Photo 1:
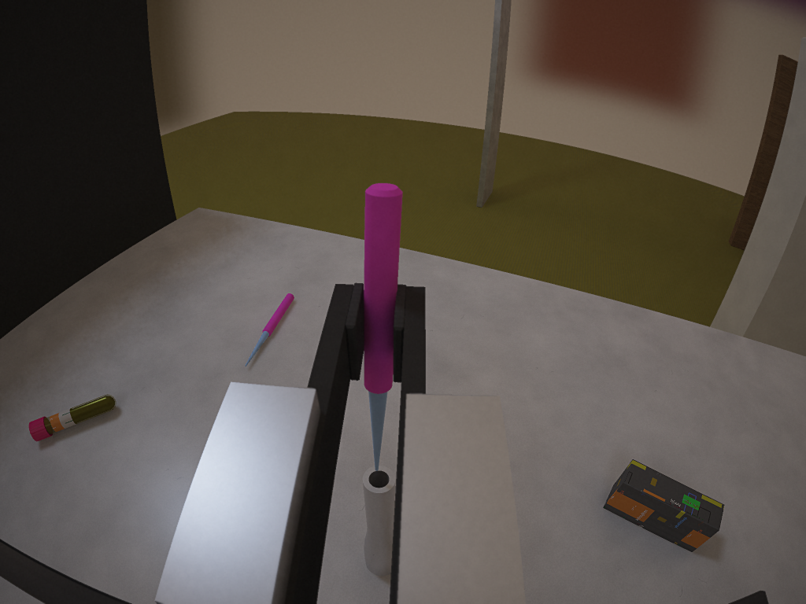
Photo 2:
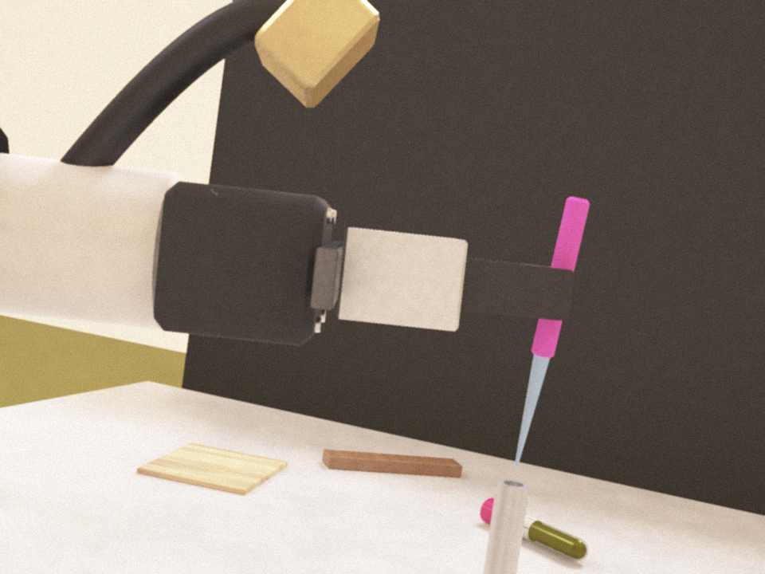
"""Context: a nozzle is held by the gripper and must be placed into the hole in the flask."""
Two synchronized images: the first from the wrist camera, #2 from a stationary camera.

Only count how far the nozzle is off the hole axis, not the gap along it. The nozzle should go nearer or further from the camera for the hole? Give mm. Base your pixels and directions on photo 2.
Nearer, 0.6 mm.

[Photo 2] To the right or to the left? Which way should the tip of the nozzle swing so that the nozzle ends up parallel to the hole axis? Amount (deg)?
right, 4°
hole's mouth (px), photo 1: (378, 479)
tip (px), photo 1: (376, 469)
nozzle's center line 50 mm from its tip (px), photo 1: (379, 350)
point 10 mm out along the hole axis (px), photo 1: (378, 463)
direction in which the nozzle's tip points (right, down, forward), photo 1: [-0.05, 0.85, 0.52]
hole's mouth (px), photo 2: (513, 483)
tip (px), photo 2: (516, 465)
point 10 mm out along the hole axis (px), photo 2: (518, 454)
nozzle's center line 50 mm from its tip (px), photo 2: (550, 319)
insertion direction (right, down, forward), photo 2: [-0.14, 0.99, 0.07]
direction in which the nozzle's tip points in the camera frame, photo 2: [-0.21, 0.97, 0.09]
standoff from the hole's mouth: 6.2 mm
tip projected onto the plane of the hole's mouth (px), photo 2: (513, 483)
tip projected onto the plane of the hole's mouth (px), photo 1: (377, 478)
